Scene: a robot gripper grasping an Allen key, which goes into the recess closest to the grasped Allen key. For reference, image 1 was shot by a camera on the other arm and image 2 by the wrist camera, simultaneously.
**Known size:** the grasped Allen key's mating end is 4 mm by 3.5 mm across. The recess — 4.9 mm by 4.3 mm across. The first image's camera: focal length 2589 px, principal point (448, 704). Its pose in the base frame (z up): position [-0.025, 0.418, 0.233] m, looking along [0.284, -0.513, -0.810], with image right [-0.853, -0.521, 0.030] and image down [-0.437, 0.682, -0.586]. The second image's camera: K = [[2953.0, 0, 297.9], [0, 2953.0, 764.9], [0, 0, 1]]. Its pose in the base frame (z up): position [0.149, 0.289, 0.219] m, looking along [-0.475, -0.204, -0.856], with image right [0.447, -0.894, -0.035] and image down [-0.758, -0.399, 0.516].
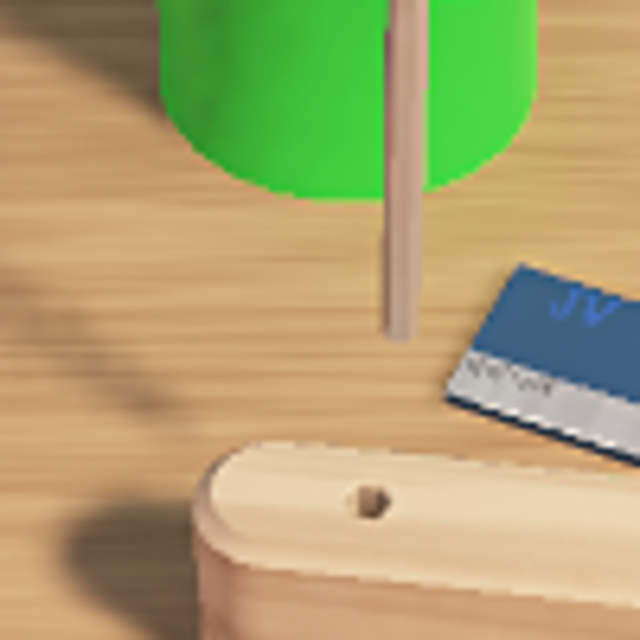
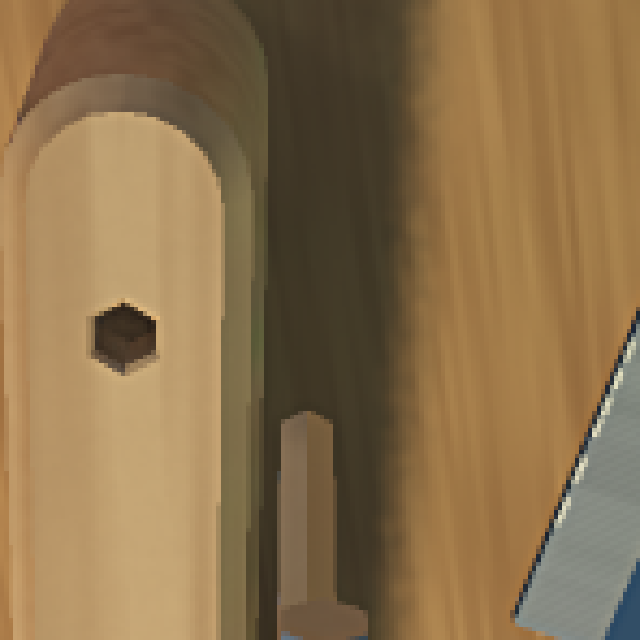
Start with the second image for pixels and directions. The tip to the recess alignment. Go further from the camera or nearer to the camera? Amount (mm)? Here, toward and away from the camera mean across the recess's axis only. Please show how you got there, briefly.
The second image: tip at (306, 435), recess at (124, 337)
The first image: tip at (400, 332), recess at (367, 500)
Let g be the gap along the axis, d the offset away from the second image's camera, and s the offset to the right in the second image
s ≈ 13.3 mm
In the second image it looks 3.7 mm out along the axis: 0.4 g + 0.91 d - 0.07 s = 3.7
In the first image it looks 17.3 mm out along the axis: 0.65 g - 0.18 d + 0.74 s = 17.3
Solving: g = 11.5 mm, d = 0.0 mm
Final answer: 0.0 mm

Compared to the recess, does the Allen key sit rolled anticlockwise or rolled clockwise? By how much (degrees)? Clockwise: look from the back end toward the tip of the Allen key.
0 degrees

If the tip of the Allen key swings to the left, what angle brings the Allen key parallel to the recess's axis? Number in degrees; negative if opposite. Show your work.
Tip at (306, 435)
20 mm back along its center line: (306, 572)
If it were straight, that would be at (296, 572)
The difference has a component of 10.4 px to the right
At about 16.33 px/mm, that's 10.4 / 16.33 = 0.6 mm
Its back end leans asin(0.6 / 20) = 2° that way, so its tip points to the left
Final answer: -2
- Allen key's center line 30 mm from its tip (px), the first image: (405, 101)
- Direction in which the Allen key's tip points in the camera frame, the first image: [-0.03, 0.61, 0.79]
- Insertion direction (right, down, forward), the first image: [-0.03, 0.59, 0.81]
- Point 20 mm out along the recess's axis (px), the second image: (98, 458)
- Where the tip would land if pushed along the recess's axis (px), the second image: (311, 366)
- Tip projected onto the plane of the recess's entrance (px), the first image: (398, 408)
